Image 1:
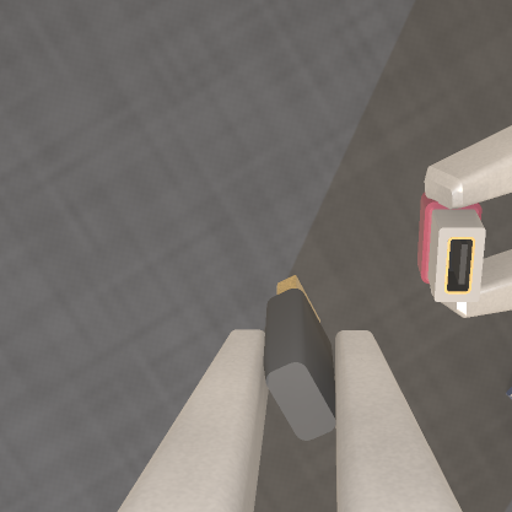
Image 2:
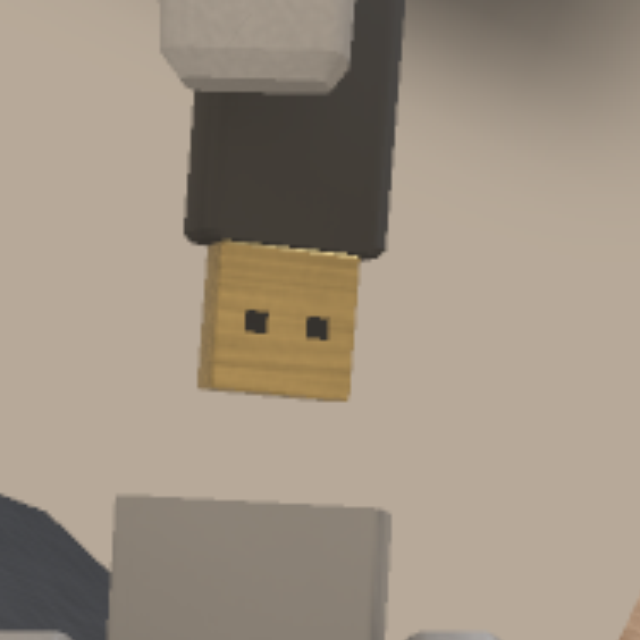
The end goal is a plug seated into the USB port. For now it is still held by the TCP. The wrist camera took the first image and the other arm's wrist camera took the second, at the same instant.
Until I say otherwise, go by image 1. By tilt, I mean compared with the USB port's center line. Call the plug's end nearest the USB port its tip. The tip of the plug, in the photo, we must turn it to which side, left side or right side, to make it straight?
right

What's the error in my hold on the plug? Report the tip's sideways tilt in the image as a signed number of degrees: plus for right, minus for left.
-2°

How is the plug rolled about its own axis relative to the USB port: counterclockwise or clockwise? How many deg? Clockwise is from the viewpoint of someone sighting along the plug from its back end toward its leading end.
26° counterclockwise

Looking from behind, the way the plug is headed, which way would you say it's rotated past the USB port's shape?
Counterclockwise.

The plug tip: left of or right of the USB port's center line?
left

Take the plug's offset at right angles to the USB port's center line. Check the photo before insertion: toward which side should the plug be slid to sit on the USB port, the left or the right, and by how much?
The right, 36 mm

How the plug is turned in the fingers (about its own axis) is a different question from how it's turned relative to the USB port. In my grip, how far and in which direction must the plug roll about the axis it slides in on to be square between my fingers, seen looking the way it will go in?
26° clockwise

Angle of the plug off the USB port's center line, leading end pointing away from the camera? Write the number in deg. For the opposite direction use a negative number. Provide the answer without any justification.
1
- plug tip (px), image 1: (298, 301)
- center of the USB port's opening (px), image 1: (459, 265)
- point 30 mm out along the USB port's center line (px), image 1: (482, 324)
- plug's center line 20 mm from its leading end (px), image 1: (299, 342)
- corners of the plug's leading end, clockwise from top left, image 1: (276, 283), (295, 274), (320, 320), (302, 329)
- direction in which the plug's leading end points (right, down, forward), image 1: [-0.01, -0.42, 0.91]
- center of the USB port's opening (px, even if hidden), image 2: (256, 504)
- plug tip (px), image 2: (272, 395)
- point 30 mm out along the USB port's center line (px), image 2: (282, 59)
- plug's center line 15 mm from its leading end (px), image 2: (287, 213)
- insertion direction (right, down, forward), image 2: [-0.06, 1.00, 0.00]
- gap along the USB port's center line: 10 mm
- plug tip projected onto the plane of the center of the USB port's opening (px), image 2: (265, 521)
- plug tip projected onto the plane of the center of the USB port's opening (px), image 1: (299, 282)
